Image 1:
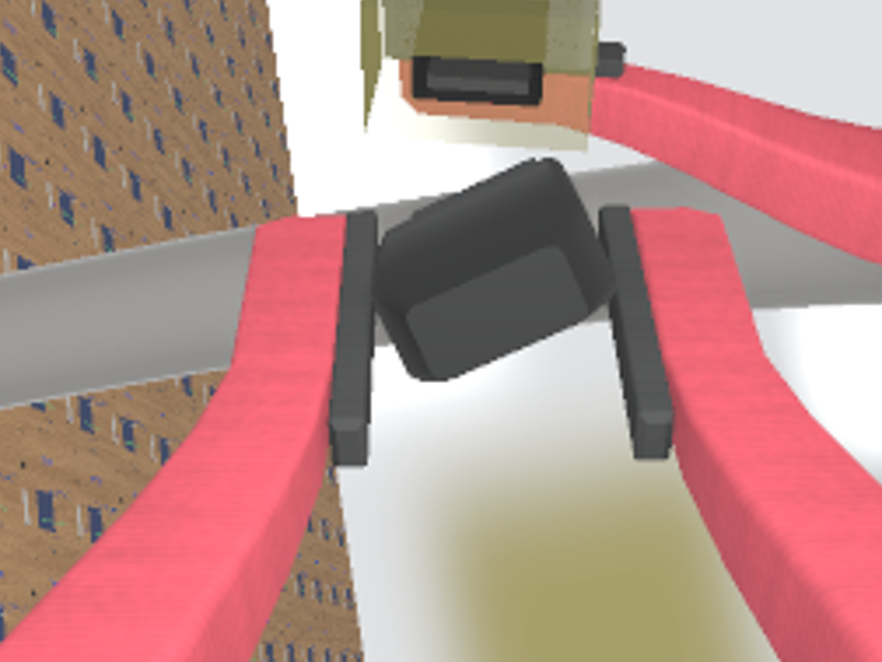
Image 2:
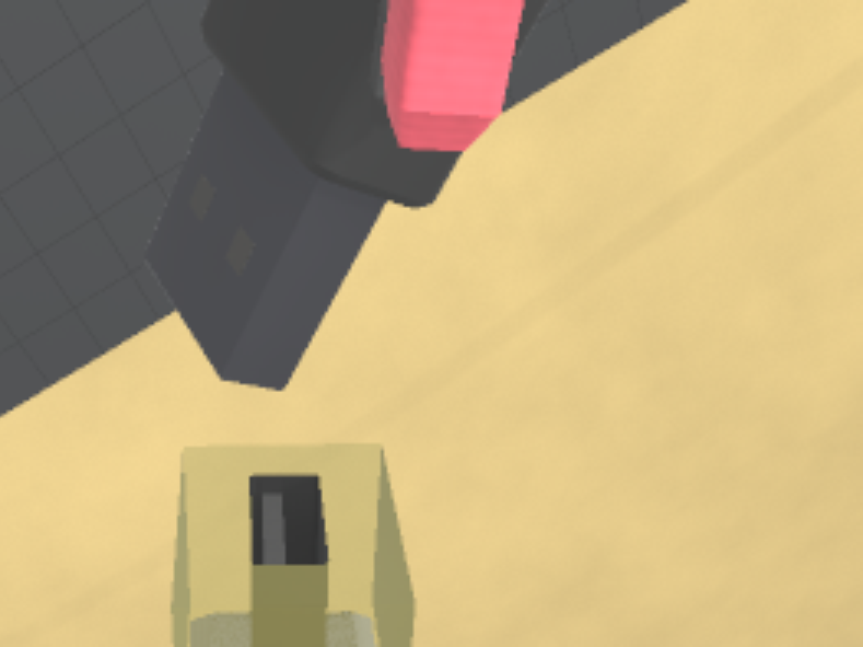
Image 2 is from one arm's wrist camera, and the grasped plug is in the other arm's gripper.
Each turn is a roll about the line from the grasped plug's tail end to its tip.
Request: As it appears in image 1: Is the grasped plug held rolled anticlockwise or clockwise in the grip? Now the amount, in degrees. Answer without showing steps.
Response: anticlockwise, 24°
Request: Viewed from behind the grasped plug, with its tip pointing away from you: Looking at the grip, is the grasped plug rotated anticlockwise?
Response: yes
